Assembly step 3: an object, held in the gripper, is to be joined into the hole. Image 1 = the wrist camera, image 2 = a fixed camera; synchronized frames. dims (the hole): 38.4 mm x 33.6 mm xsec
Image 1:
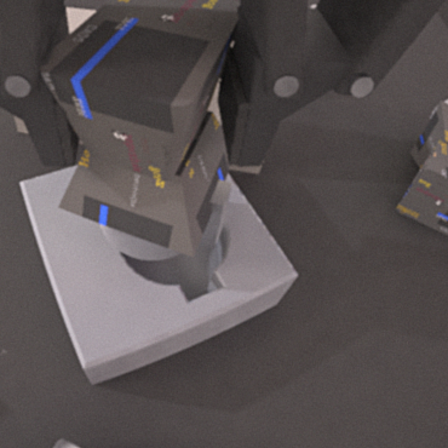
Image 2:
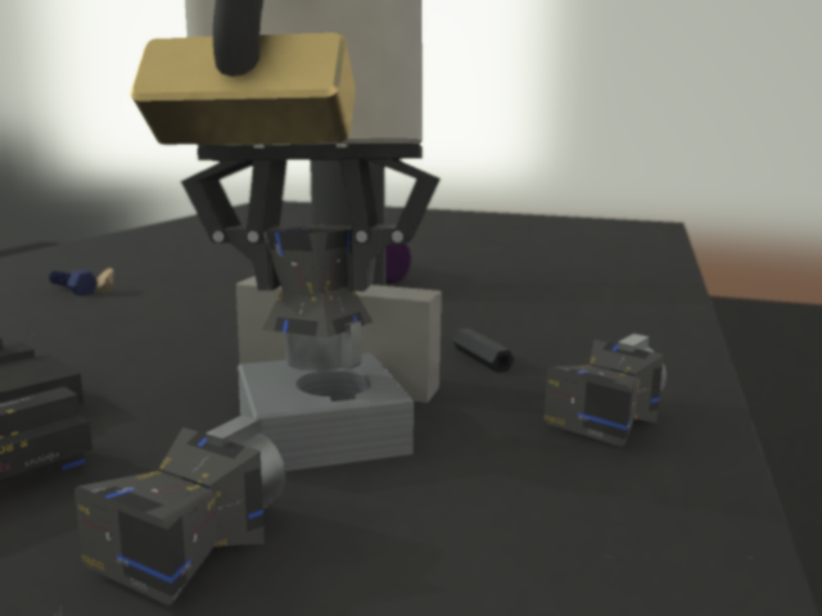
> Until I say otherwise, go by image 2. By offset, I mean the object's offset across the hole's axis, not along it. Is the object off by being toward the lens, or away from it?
Away from the lens, 1.5 mm.
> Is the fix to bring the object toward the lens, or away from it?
Toward the lens, 1.5 mm.
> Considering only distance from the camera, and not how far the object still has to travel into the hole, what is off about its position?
It is too far from the camera
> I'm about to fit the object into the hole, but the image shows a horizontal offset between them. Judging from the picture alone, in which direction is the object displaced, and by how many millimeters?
Left, 6.6 mm.
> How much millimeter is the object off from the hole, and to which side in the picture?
6.6 mm to the left
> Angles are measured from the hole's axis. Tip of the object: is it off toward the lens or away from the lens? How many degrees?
Toward the lens, 4.5°
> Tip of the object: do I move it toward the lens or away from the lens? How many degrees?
Away from the lens, 4.5°
